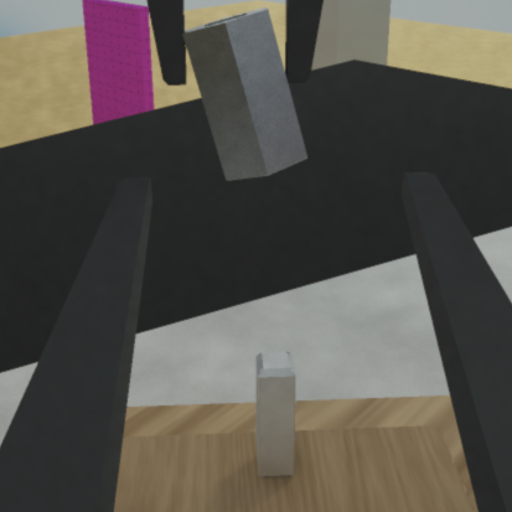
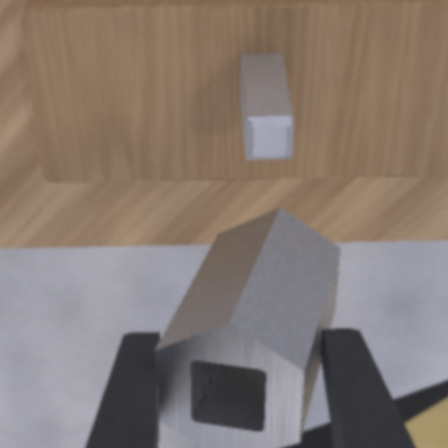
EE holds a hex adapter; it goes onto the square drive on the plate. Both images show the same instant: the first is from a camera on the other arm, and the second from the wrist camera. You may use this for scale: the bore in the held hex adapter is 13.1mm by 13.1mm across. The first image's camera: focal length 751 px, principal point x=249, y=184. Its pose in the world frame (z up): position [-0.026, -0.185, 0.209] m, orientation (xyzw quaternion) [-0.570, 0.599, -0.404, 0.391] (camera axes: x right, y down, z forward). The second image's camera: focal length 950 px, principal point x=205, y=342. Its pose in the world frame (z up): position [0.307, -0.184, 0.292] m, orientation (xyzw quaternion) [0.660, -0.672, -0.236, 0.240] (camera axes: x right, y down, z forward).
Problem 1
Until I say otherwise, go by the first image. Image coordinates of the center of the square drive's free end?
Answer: x=275, y=360
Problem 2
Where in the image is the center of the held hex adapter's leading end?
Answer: x=265, y=164
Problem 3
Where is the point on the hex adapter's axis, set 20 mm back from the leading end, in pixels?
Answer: x=248, y=102
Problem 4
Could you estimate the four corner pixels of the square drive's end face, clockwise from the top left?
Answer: x=259, y=352, x=289, y=351, x=292, y=369, x=260, y=370
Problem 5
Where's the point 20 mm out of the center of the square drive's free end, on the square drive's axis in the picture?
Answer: x=275, y=308
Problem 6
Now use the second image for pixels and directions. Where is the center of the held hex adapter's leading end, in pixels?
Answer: x=277, y=271
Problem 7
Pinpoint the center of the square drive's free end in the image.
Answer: x=269, y=141
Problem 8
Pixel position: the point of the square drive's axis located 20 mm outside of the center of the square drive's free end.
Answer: x=274, y=179
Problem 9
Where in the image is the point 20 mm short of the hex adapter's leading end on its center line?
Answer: x=258, y=320
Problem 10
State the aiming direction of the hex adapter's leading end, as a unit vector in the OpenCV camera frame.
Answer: [0.25, -0.53, 0.81]
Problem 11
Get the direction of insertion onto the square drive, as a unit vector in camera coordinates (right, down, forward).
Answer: [-0.01, -0.63, 0.77]
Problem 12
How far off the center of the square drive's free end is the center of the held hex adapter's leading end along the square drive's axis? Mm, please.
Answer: 68.3 mm
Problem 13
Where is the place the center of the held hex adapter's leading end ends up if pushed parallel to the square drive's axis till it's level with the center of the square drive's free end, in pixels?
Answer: x=259, y=122
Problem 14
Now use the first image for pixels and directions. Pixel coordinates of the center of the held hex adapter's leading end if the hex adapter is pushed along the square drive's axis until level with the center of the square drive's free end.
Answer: x=265, y=351
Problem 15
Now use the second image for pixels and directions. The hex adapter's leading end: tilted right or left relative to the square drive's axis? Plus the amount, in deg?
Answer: 14 deg right
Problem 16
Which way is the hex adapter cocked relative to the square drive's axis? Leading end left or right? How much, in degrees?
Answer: 14 deg right
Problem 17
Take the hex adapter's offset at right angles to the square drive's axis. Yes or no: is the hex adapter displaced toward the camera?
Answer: Yes
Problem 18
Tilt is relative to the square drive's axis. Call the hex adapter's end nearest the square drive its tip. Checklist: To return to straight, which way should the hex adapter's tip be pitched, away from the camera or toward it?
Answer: The tip should be pitched 9° toward the camera.
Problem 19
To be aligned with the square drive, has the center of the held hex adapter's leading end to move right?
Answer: yes
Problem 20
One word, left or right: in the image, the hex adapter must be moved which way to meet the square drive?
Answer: right
